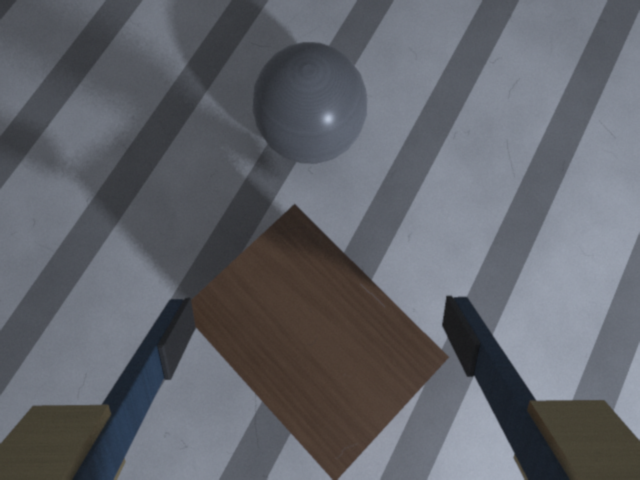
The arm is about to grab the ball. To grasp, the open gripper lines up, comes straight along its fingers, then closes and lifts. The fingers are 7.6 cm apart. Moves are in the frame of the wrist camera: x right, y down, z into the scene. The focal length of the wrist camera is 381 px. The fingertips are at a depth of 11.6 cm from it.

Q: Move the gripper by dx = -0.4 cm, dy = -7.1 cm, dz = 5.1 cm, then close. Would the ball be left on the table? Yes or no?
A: No

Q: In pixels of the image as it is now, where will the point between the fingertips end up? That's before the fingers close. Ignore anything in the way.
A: [309, 127]
